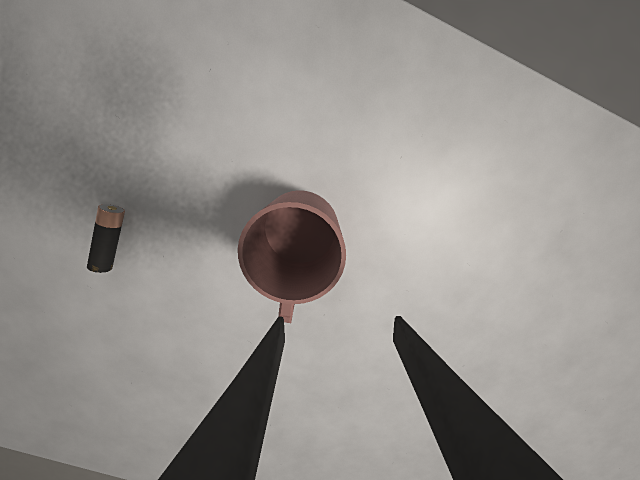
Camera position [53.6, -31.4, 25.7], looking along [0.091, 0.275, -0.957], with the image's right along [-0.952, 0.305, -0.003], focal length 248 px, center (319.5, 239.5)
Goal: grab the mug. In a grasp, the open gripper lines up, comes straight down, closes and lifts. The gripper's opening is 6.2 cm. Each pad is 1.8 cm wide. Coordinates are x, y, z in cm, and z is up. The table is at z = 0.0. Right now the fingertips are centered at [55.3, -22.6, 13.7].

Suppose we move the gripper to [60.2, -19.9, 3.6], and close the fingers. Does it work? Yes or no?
Yes

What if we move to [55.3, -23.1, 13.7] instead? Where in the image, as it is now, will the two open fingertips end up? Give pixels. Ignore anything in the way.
[281, 322] and [391, 321]

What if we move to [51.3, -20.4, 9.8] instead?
[354, 306] and [440, 305]
